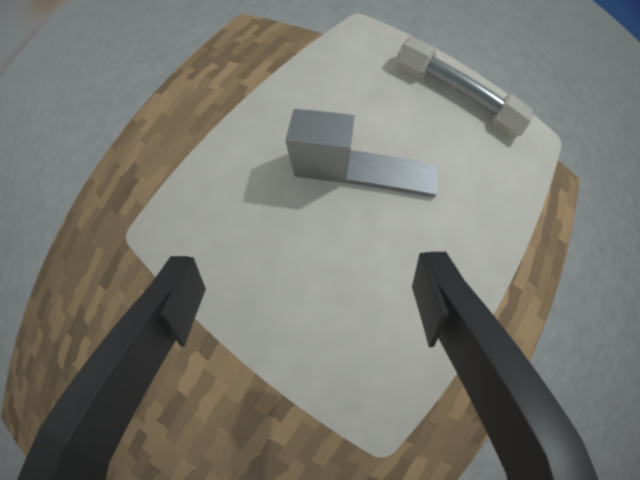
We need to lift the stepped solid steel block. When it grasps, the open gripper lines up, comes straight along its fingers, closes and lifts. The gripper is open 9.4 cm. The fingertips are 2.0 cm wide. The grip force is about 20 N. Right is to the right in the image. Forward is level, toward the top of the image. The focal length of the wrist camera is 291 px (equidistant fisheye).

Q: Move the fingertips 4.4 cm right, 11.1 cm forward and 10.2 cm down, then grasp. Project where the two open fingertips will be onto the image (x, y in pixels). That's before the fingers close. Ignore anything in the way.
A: (312, 159) and (418, 160)

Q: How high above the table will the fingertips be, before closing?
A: 3.7 cm

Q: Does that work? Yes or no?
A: No
